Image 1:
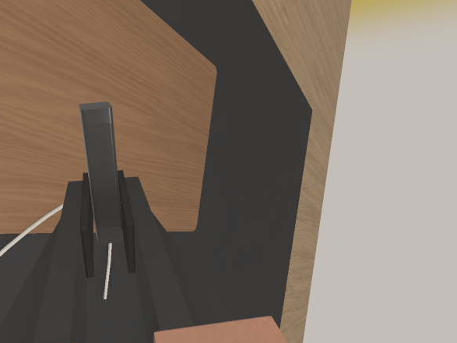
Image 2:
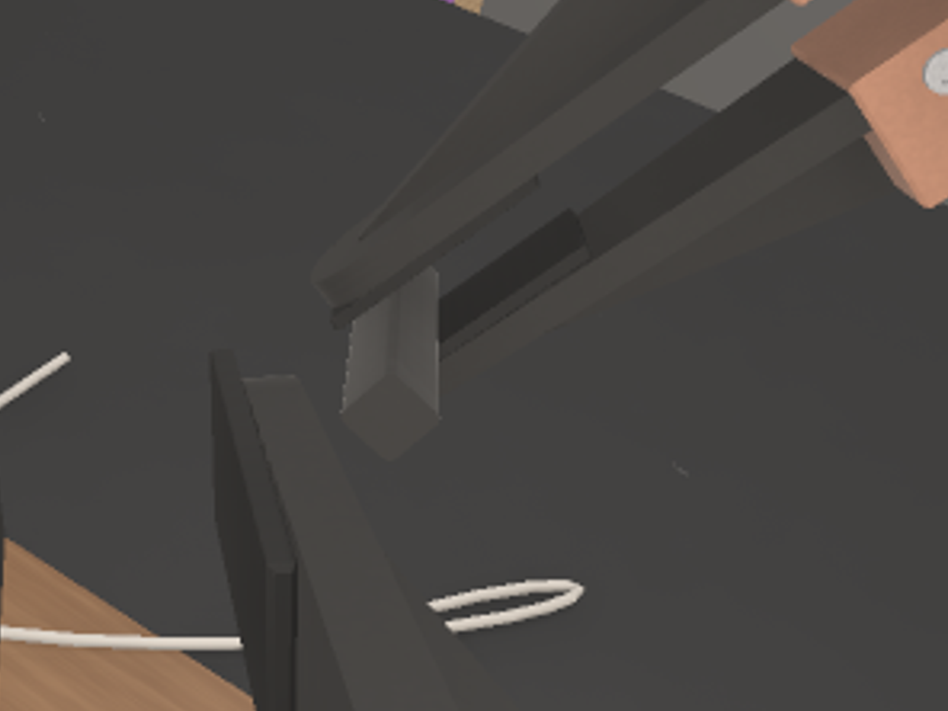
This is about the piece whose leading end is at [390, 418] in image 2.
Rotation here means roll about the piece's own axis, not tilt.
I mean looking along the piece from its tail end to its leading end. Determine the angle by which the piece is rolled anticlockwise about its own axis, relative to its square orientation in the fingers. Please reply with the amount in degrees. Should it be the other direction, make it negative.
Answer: -7
